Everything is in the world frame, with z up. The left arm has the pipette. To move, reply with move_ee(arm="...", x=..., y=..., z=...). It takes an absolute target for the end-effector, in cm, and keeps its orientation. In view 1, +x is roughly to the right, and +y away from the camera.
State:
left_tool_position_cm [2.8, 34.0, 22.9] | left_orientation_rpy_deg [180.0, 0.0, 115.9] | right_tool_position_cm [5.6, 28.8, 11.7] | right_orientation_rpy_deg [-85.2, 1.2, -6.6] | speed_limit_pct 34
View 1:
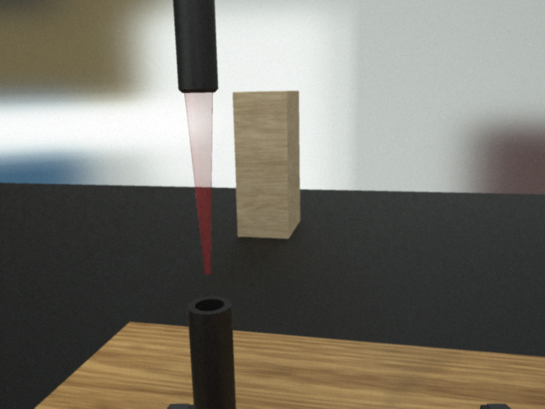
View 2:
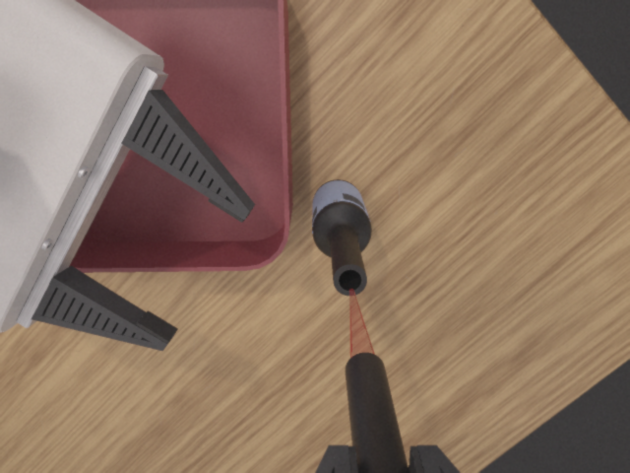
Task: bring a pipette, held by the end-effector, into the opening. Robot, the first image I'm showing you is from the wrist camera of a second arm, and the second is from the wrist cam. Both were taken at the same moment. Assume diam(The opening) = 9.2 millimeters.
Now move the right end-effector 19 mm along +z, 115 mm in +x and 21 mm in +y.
move_ee(arm="right", x=17.1, y=30.9, z=13.6)

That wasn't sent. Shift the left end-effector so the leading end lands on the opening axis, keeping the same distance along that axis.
move_ee(arm="left", x=2.8, y=34.0, z=22.9)
